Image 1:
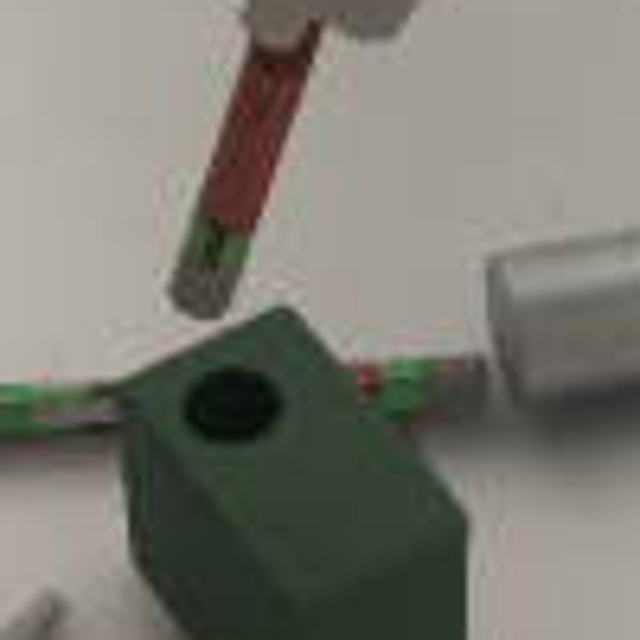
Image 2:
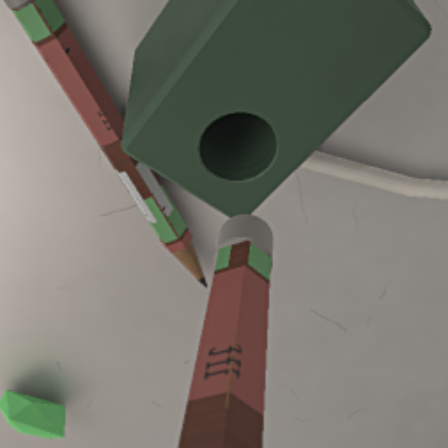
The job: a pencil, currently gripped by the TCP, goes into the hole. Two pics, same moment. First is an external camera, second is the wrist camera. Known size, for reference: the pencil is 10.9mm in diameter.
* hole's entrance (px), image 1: (231, 405)
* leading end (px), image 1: (198, 300)
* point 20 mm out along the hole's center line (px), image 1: (226, 326)
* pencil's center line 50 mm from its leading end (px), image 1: (271, 78)
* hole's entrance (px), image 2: (238, 149)
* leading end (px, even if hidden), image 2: (245, 237)
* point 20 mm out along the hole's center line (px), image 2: (244, 203)
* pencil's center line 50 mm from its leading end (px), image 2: (224, 403)
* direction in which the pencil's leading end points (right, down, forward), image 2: [0.13, -0.53, 0.84]
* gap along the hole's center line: 25 mm
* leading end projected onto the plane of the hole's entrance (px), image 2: (238, 167)
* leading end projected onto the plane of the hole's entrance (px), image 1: (205, 399)
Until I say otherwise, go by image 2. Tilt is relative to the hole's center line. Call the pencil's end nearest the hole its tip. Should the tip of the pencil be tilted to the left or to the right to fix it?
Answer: The tip should be tilted to the left.
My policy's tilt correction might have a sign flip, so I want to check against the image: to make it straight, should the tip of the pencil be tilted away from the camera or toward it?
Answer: The tip should be tilted toward the camera.
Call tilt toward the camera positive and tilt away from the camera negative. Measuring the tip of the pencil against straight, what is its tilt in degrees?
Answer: -15°
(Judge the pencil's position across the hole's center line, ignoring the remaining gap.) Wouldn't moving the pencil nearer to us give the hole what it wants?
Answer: Yes
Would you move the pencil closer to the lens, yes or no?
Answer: Yes
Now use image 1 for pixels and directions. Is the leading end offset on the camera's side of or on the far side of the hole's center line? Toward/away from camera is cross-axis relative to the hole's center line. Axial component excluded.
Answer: far side
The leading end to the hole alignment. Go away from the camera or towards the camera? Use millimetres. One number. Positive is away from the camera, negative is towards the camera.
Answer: -2
